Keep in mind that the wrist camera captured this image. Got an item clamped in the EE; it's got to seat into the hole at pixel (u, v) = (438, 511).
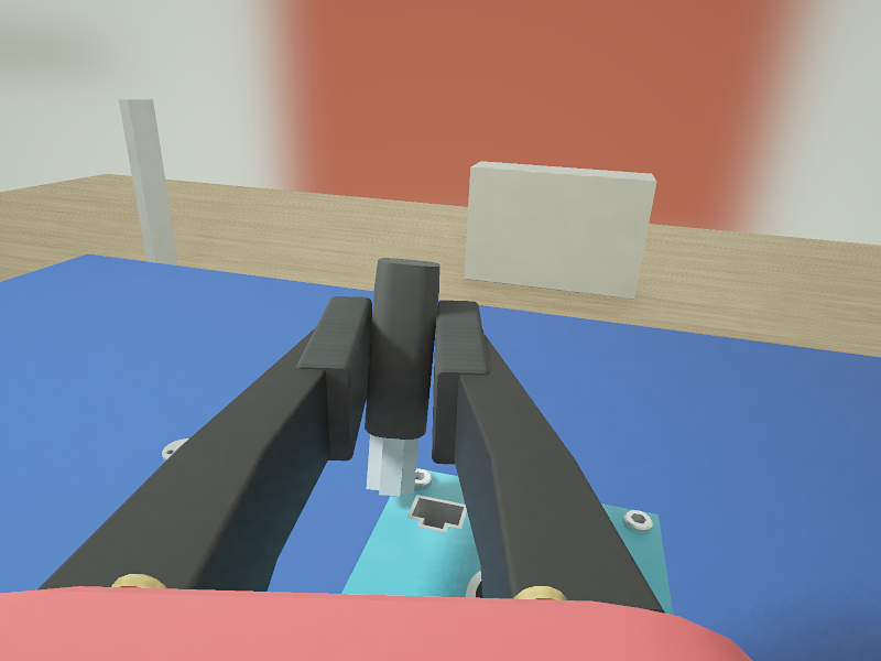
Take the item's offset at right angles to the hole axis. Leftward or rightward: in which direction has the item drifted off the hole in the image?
Leftward
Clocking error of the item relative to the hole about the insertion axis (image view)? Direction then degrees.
CCW 14 deg
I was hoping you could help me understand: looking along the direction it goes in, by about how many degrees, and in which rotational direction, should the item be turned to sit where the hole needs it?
14° clockwise
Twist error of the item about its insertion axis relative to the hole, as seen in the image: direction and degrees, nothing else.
counterclockwise 14°
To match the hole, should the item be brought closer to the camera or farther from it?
Closer
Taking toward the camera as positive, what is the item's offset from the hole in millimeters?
-2 mm
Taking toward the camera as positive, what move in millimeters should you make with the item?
2 mm
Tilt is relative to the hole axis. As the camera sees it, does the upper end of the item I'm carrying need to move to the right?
No
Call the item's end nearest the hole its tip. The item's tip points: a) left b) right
a
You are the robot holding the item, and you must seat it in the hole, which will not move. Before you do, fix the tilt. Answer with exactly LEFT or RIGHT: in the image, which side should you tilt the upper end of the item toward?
LEFT
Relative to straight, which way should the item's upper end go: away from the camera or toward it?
Its upper end should go toward the camera.
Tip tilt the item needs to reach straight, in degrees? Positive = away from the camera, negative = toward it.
+11°
